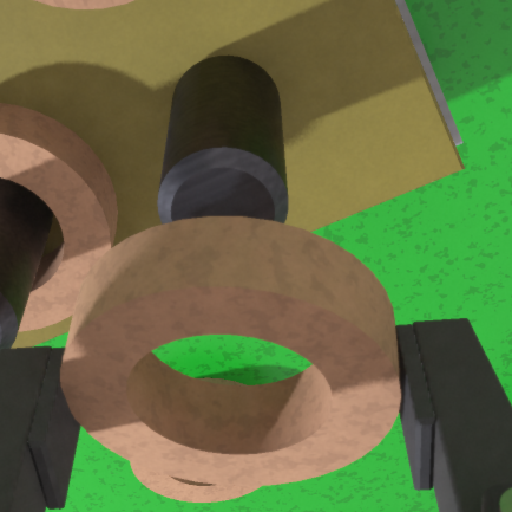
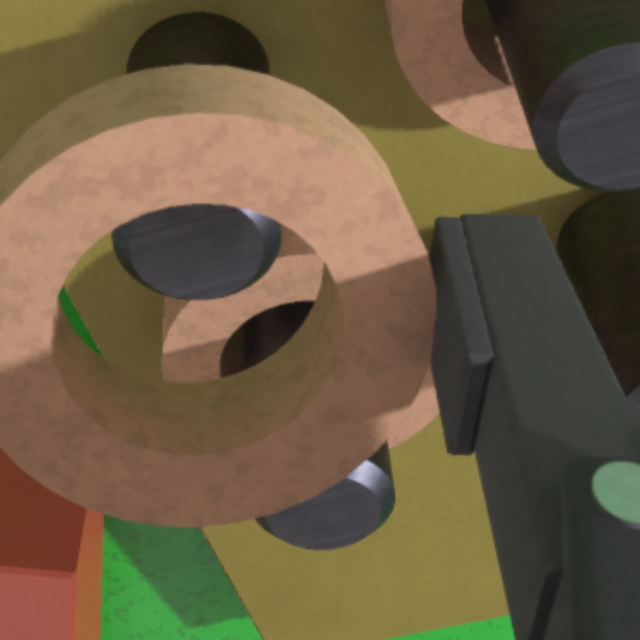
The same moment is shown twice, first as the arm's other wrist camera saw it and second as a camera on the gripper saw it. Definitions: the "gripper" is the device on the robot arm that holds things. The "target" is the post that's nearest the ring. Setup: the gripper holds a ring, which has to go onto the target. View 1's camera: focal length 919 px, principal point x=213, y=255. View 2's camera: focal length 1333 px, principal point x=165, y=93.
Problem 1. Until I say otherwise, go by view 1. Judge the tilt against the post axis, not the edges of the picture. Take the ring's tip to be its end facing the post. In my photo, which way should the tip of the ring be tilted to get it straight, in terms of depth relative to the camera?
Away from the camera
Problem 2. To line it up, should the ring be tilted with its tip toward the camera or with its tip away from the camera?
Tilt it 12.2° with its tip away from the camera.
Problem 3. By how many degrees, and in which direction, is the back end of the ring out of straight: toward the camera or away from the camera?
12.2°, away from the camera
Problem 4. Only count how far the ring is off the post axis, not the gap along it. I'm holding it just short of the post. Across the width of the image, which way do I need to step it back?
To the left.
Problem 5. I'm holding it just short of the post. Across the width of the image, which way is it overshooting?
To the right.
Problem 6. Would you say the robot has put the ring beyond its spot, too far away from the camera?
Yes
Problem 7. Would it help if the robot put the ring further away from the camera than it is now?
No
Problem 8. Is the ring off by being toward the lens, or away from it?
Away from the lens, 8 mm.
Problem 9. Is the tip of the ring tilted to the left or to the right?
The tip is tilted to the right.
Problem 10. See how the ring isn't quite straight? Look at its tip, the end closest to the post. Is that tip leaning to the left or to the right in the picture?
Right
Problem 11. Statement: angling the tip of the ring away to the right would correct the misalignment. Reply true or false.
false
